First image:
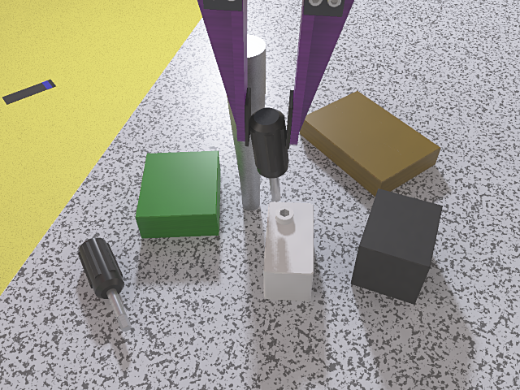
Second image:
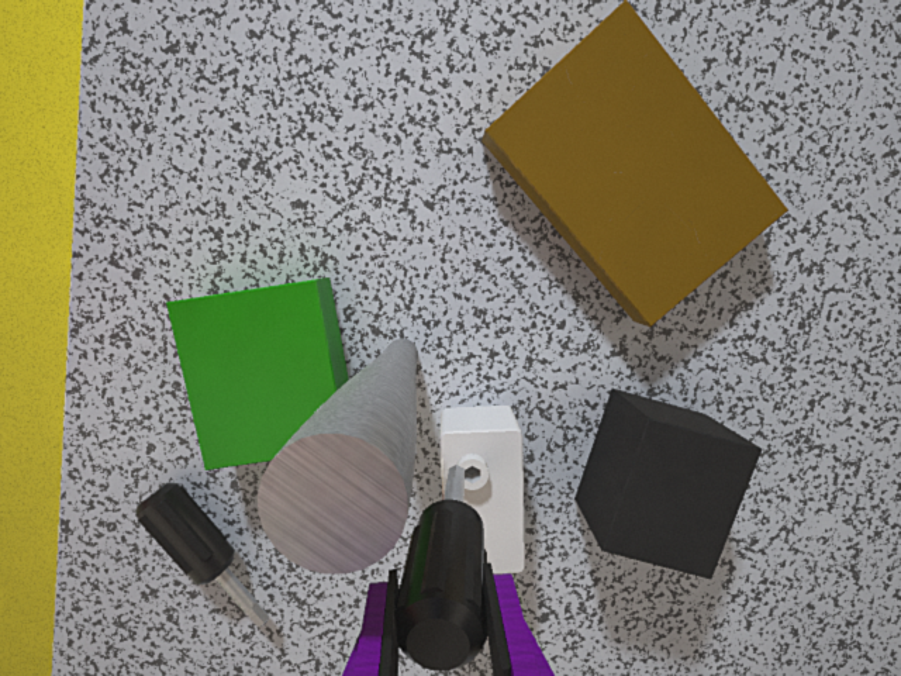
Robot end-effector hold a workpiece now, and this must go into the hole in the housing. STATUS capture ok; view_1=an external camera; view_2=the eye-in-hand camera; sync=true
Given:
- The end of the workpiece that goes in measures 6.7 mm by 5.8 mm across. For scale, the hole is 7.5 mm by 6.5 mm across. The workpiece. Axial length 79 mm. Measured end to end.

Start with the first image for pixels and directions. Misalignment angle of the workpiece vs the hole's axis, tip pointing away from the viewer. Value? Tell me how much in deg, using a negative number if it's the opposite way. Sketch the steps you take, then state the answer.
If it were straight, the workpiece would be seen about 42° from end-on
It's seen about 37° from end-on
Its back end leans 42 - 37 = 5° toward the viewer, so its tip points away from the viewer
=> 5
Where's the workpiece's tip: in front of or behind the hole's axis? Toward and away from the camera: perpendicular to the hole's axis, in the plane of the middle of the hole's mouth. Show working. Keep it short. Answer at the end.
The first image: tip at (276, 198), hole at (284, 212)
The second image: tip at (456, 472), hole at (472, 474)
Let g be the gap along the axis, d the offset away from the first image's camera, and s the offset to the right in the first image
s ≈ -5.9 mm
In the first image it looks 9.6 mm out along the axis: 0.65 g + 0.76 d + 0.01 s = 9.6
In the second image it looks -1.5 mm out along the axis: 0.4 g - 0.91 d + 0.04 s = -1.5
Solving: g = 8.7 mm, d = 5.2 mm
=> Behind
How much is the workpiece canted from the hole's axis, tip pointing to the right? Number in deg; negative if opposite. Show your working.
Tip at (276, 198)
50 mm back along its center line: (270, 150)
If it were straight, that would be at (277, 144)
The difference has a component of 6.3 px to the left
At about 1.61 px/mm, that's 6.3 / 1.61 = 3.9 mm
Its back end leans asin(3.9 / 50) = 4° that way, so its tip points to the right
=> 4
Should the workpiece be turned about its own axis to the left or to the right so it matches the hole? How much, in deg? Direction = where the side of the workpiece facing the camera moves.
0°
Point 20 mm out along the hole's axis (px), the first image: (285, 193)
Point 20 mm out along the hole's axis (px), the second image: (475, 498)
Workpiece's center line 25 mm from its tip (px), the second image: (452, 510)
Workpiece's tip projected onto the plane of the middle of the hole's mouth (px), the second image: (456, 462)
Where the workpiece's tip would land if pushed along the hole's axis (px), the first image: (276, 207)
